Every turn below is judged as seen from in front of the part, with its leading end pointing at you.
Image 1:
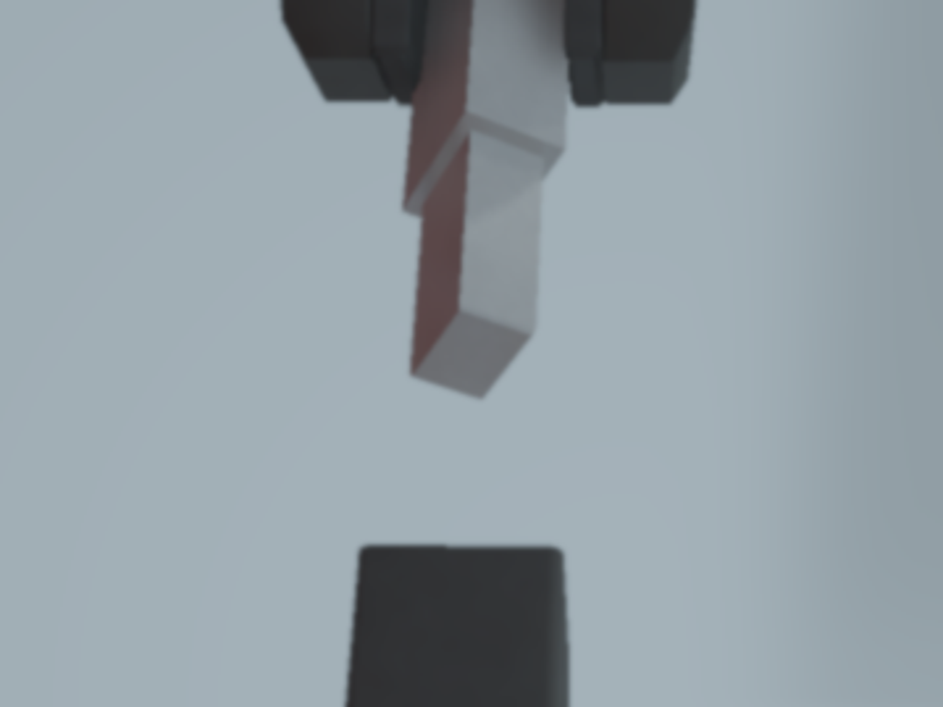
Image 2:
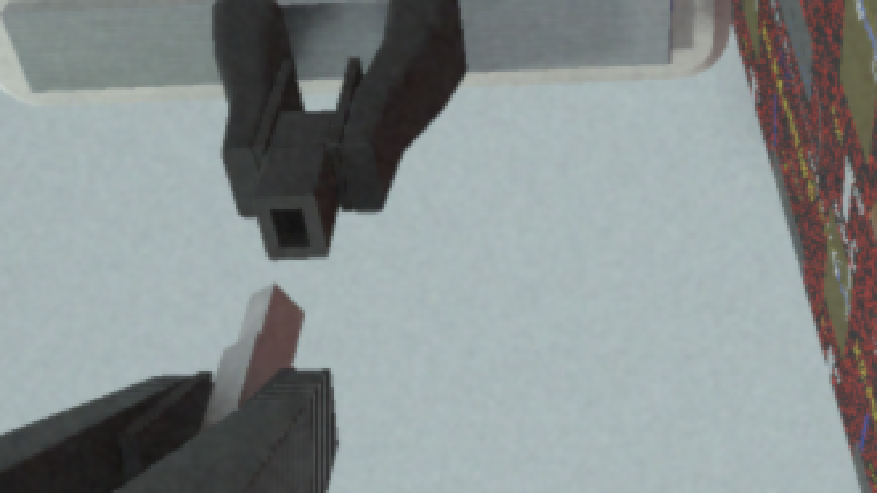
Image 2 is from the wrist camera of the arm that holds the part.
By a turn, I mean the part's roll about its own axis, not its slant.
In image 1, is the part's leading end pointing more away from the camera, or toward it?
toward
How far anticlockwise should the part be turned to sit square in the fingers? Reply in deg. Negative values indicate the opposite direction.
28
